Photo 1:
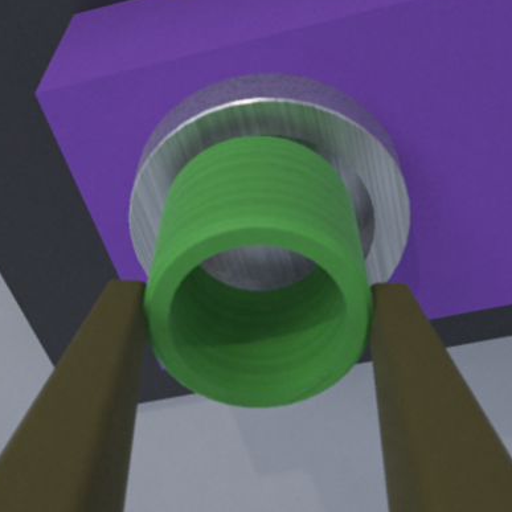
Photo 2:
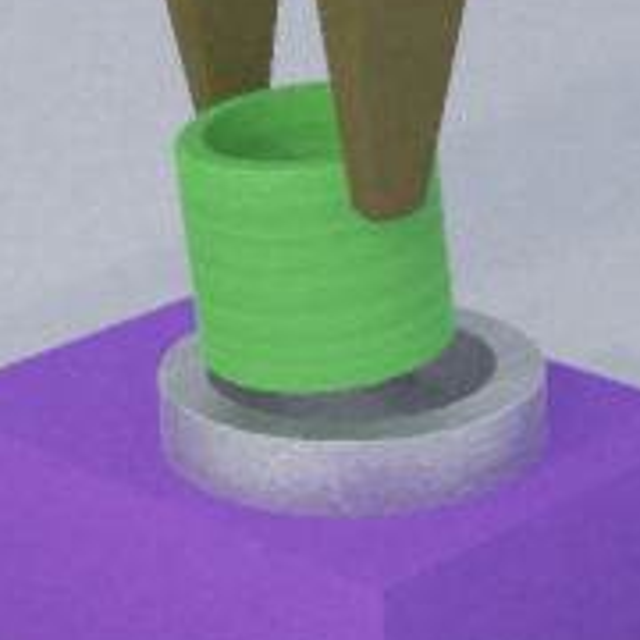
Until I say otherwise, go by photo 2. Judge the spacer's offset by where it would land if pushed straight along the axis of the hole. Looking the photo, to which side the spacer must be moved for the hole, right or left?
Right
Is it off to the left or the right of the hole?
left
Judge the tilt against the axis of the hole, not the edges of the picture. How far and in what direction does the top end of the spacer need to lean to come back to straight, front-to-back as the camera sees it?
3° away from the camera
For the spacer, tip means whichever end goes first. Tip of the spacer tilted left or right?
Right
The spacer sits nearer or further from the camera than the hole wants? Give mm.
Nearer, 4 mm.
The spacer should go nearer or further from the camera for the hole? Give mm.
Further, 4 mm.
